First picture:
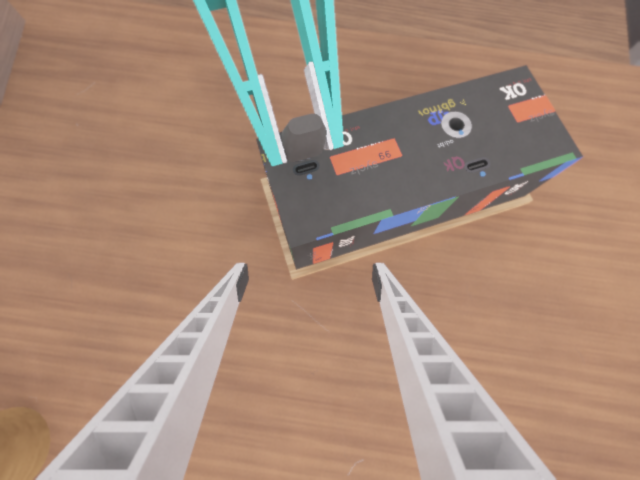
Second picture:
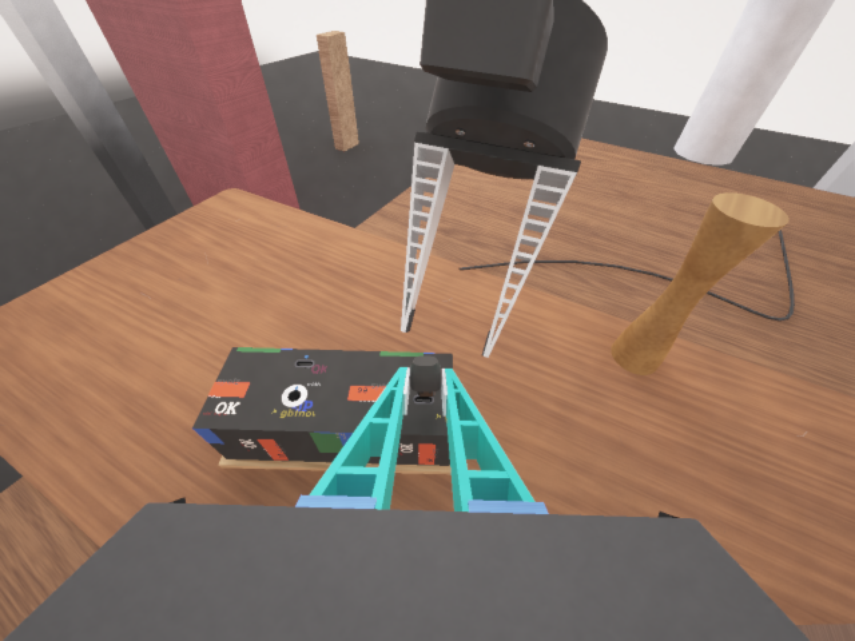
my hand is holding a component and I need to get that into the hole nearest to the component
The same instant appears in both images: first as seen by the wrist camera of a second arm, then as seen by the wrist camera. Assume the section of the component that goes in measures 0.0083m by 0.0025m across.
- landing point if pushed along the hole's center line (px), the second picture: (426, 401)
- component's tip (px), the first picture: (301, 157)
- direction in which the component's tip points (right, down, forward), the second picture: [0.02, 0.76, 0.65]
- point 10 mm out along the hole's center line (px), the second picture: (423, 389)
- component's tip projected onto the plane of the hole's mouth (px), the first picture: (302, 166)
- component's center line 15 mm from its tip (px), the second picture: (425, 374)
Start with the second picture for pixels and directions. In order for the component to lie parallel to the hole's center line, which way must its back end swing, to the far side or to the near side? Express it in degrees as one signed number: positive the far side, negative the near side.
-7
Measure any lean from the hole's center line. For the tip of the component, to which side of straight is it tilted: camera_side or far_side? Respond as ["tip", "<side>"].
["tip", "camera_side"]
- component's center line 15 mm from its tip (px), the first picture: (303, 138)
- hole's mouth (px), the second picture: (423, 399)
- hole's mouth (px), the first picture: (306, 167)
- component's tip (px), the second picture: (426, 394)
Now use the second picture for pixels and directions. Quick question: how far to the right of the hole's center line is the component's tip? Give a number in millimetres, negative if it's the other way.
+1.3
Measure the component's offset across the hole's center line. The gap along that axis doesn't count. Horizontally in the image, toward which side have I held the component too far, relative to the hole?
The right.
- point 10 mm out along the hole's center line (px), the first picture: (305, 154)
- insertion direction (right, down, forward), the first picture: [-0.02, 0.29, 0.96]
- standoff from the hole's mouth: 6.5 mm
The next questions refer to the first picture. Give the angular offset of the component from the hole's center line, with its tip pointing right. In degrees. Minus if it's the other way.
-4
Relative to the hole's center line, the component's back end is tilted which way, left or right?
right
